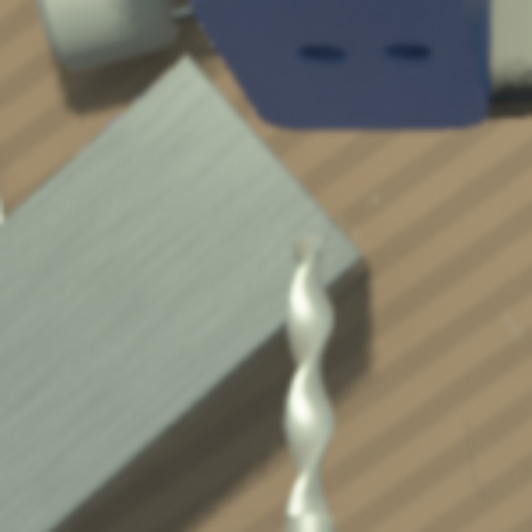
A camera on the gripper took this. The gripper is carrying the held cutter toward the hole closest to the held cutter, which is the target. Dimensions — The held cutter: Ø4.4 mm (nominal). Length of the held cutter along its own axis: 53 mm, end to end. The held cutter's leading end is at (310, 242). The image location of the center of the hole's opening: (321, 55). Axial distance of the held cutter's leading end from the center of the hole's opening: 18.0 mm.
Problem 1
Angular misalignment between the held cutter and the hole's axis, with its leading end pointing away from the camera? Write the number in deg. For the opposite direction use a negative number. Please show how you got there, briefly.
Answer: If it were straight, the held cutter would be seen about 75° from end-on
It's seen about 56° from end-on
Its tail end leans 75 - 56 = 19° closer to the camera, so its leading end points farther from the camera
=> 19
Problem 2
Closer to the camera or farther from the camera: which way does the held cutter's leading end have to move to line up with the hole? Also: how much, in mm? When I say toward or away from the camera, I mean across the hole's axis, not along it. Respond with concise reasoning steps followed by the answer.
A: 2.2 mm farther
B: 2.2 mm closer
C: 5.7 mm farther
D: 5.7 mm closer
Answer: Leading end at (310, 242), hole at (321, 55)
Gap along the axis ≈ 18.0 mm
Pushed straight in, it lands at (319, 63)
Its miss has a component of 8.1 px farther from the camera
Scale that way ≈ 3.74 px/mm
Offset = 8.1 / 3.74 = 2.2 mm
=> B
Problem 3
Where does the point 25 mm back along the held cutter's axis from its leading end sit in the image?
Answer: (309, 478)
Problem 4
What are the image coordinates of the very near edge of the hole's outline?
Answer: (322, 46)
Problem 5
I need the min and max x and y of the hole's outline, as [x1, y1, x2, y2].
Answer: [298, 46, 345, 63]
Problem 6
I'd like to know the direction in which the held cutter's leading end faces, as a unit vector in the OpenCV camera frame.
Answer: [0.00, -0.87, 0.50]
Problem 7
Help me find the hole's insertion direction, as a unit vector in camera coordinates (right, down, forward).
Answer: [0.05, -0.98, 0.18]
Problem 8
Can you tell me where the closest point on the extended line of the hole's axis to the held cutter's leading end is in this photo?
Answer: (312, 236)
